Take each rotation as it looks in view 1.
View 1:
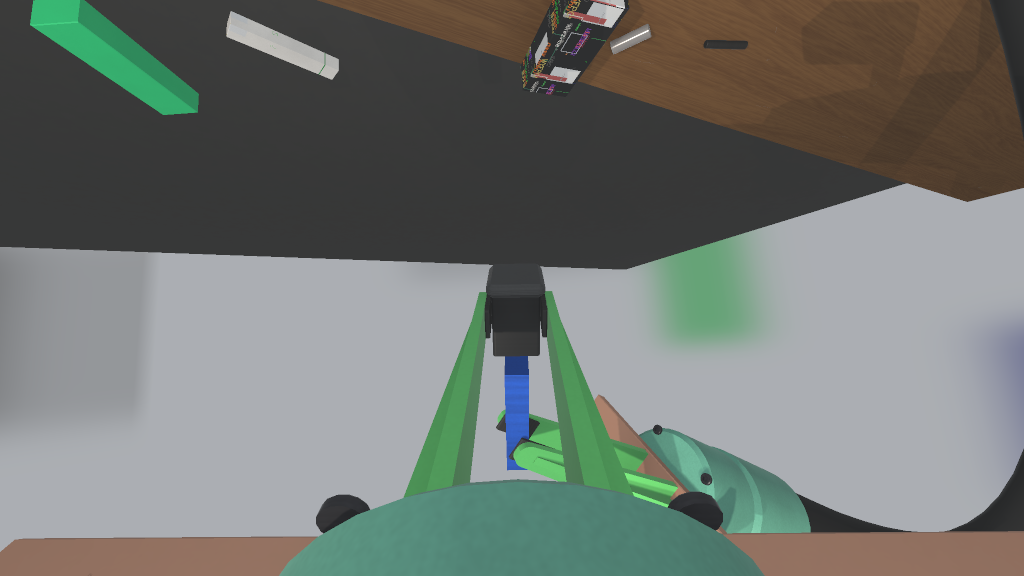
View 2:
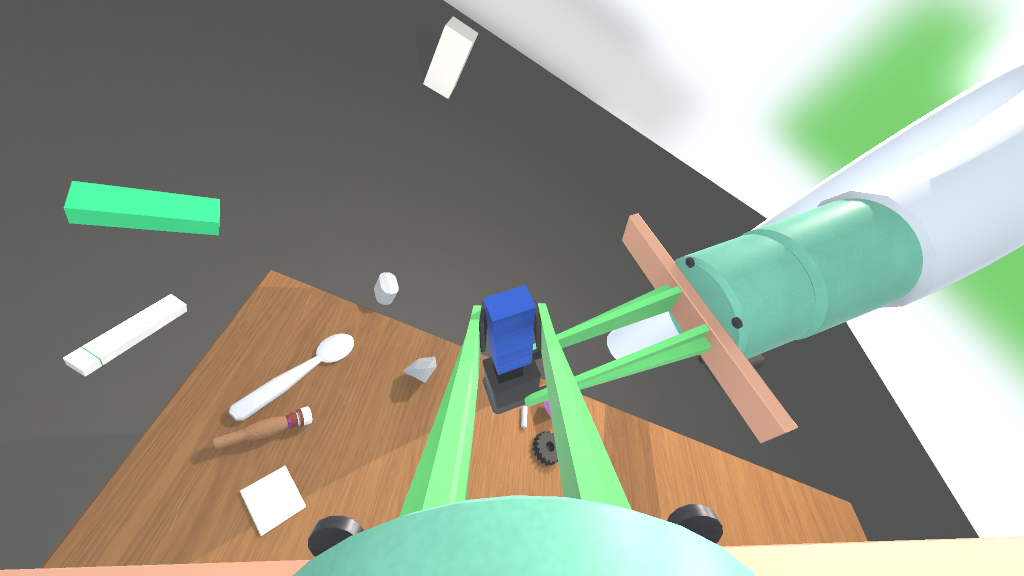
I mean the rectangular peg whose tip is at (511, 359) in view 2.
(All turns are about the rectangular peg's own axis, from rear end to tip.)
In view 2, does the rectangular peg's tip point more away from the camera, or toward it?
Away
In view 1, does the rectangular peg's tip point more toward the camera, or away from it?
Toward
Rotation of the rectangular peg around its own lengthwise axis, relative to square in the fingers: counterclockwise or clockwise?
Clockwise
